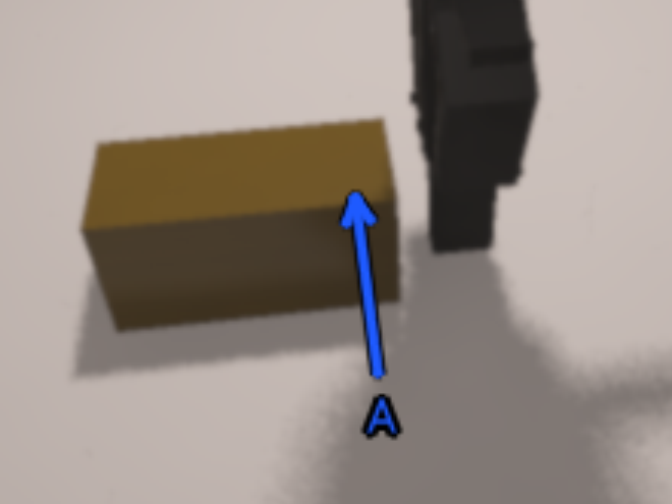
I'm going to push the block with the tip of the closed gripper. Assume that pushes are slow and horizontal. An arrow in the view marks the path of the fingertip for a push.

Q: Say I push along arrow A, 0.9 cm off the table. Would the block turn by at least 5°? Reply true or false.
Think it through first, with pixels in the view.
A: The push goes from [378, 373] to [355, 197].
In the view, it goes mostly up.
The center of mass is at [252, 223]. Projected to the push's height, it's at [257, 252].
The push's line passes right of the center of mass.
Pushing up, right of the center of mass, turns it counterclockwise.
Answer: true
